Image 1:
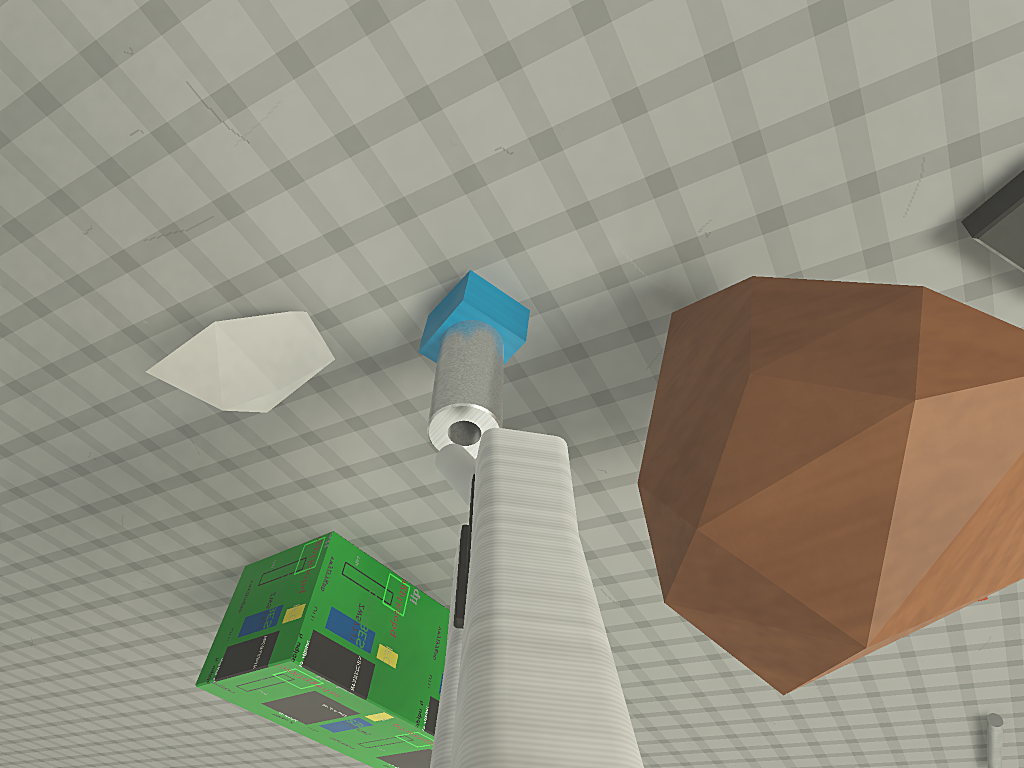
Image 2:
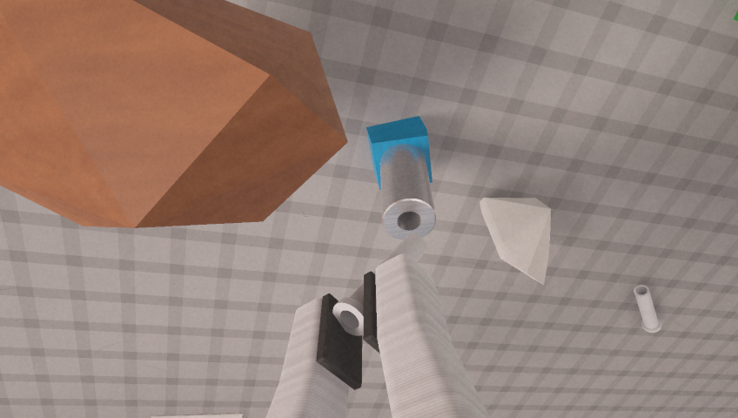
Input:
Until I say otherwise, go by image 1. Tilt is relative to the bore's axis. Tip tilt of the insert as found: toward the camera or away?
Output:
As found, the tip is tilted 22° away from the camera.
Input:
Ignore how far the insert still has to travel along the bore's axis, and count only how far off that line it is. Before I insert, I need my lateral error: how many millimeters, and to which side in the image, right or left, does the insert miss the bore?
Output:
2 mm, left
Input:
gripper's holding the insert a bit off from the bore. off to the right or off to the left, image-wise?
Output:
to the left
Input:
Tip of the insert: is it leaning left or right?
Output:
Left.
